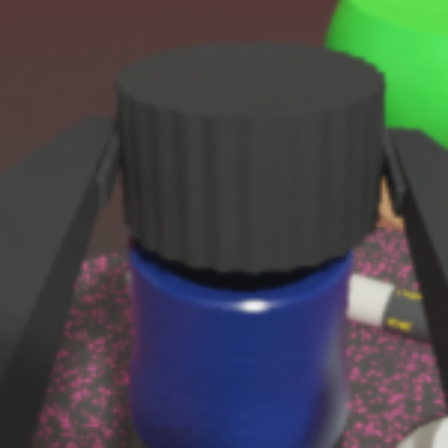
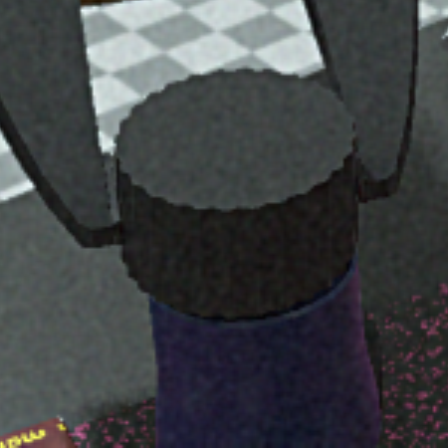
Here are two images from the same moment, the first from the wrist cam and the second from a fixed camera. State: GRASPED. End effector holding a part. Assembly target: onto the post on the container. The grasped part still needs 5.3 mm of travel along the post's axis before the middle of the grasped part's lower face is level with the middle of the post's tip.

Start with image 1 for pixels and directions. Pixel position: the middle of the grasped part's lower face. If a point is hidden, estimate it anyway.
[252, 210]

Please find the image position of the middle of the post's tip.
[241, 237]

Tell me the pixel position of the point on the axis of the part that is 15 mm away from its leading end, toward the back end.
[251, 126]

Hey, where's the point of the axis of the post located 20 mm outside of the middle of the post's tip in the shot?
[243, 132]

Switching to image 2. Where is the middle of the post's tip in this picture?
[252, 263]

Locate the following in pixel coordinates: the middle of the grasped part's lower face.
[240, 241]

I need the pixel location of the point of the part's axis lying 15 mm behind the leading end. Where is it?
[237, 175]

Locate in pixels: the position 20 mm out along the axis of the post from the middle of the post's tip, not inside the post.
[243, 170]

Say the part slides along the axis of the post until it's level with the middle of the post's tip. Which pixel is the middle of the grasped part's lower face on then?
[243, 265]

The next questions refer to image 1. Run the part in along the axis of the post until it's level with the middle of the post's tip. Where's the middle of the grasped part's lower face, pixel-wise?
[251, 236]

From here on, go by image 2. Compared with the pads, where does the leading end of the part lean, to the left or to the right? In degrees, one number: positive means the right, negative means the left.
-2

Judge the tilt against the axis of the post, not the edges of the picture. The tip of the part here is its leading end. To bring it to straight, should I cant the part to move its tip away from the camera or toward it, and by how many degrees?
Tip toward the camera, 6°

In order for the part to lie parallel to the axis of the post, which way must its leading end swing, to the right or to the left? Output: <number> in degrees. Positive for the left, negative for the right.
-3

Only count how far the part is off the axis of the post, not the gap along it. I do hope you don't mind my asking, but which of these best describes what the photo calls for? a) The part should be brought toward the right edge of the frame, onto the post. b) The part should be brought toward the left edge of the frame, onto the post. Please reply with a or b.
a

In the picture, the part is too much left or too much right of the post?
Too much left

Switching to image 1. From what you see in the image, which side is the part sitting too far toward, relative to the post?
The right

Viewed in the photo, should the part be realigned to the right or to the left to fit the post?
Left
